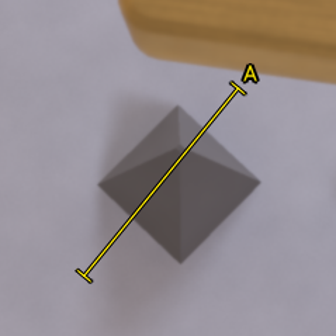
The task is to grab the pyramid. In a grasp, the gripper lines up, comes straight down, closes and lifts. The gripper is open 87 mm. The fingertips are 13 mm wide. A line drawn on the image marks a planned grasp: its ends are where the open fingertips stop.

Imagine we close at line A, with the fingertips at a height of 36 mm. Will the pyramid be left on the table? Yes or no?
No
